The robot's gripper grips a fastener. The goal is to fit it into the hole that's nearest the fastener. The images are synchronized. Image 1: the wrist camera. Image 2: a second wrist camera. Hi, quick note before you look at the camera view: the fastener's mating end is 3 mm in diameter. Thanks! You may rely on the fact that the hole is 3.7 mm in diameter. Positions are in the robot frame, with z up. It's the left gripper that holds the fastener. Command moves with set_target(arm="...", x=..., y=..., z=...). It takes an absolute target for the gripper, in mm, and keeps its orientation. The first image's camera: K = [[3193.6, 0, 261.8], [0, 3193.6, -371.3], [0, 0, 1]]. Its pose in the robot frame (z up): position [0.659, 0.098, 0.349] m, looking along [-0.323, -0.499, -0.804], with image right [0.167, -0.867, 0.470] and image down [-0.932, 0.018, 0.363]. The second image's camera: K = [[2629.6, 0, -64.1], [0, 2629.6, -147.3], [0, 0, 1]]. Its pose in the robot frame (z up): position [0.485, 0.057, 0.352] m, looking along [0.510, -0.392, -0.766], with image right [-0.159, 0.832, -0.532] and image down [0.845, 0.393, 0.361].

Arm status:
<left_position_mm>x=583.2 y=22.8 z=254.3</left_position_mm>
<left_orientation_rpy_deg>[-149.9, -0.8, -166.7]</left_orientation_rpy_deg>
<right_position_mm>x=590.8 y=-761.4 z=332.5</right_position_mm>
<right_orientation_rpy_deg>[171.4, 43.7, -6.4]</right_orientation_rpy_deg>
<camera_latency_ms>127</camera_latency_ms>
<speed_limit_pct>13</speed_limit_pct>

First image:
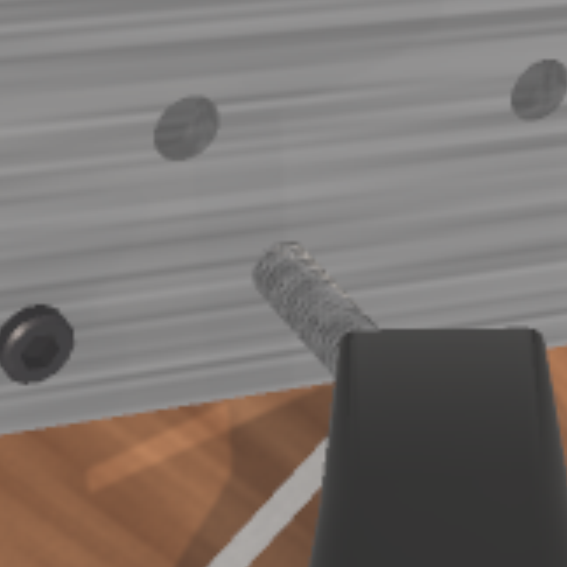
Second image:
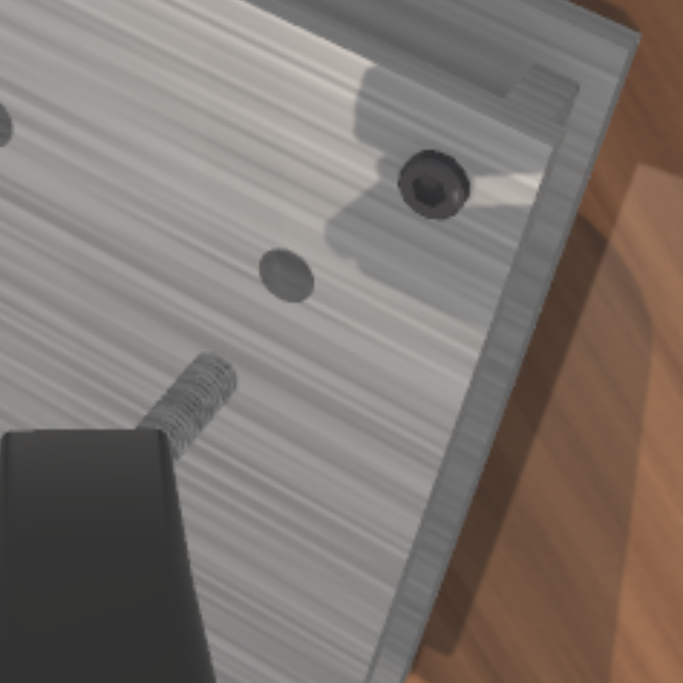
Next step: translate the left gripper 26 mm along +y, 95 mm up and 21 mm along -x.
set_target(arm="left", x=562.2, y=48.8, z=349.3)

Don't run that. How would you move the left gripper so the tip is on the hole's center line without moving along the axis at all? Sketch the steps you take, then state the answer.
Now at x=583.2 y=22.8 z=254.3
Move by x=0.7 y=-1.0 z=0.0
x: 583.2 + 0.7 = 583.9
y: 22.8 - 1.0 = 21.8
z: 254.3 + 0.0 = 254.3
Answer: set_target(arm="left", x=583.9, y=21.8, z=254.3)
